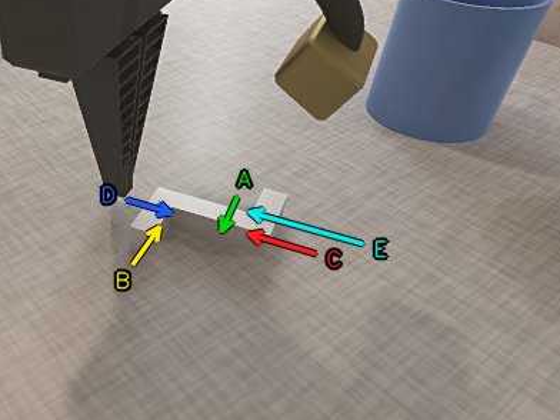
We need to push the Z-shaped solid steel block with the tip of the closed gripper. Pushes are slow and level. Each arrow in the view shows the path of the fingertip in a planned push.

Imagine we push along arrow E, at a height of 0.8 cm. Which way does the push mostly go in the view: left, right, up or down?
left

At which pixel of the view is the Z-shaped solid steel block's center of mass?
(209, 220)

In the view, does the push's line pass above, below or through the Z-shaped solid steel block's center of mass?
Above it

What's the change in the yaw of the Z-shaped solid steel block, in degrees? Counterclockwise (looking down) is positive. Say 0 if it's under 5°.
9
